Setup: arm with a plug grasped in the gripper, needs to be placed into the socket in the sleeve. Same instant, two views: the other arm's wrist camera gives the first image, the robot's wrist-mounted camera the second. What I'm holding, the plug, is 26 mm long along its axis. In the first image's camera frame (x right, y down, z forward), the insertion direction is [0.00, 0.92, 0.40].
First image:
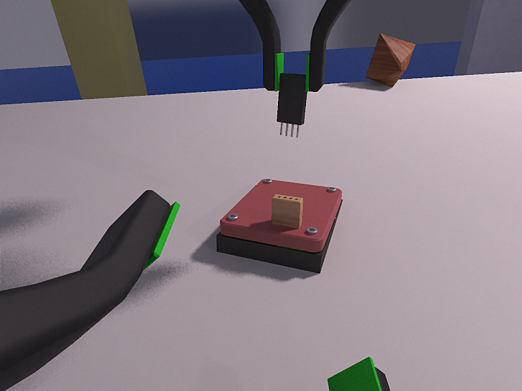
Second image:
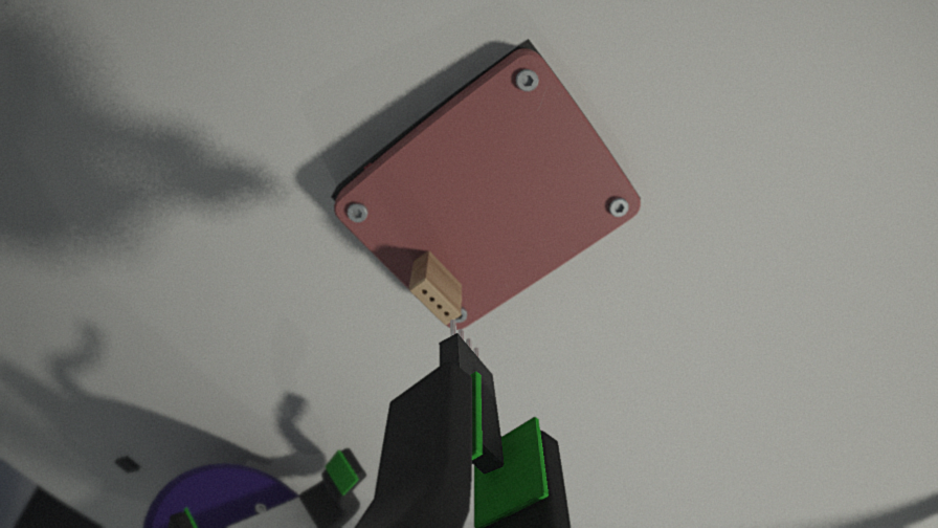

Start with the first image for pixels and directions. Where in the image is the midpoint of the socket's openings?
(287, 197)
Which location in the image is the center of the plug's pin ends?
(289, 136)
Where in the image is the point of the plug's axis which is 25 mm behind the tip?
(294, 75)
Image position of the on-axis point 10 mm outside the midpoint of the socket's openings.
(288, 176)
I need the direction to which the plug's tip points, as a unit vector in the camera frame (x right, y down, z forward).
[-0.05, 0.92, 0.39]
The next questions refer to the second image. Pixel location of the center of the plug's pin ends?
(464, 335)
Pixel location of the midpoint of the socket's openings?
(435, 303)
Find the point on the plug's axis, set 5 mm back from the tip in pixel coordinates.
(466, 354)
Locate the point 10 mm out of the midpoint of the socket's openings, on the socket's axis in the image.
(432, 330)
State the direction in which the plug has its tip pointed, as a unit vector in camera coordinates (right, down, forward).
[-0.06, -0.51, 0.86]
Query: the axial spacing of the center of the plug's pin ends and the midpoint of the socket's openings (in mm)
24.0 mm
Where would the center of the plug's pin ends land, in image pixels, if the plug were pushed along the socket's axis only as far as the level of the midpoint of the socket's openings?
(465, 266)
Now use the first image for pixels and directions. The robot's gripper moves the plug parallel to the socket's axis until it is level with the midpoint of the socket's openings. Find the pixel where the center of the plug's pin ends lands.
(287, 187)
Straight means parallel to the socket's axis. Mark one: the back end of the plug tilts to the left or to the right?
right
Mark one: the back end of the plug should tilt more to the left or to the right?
left
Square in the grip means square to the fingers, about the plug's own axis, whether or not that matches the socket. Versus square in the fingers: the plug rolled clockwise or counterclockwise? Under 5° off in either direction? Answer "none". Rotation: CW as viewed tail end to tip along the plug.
clockwise
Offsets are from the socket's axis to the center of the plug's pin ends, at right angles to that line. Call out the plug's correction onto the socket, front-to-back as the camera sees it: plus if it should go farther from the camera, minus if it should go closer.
-11.7 mm
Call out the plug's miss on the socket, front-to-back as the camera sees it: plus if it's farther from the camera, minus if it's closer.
+11.7 mm
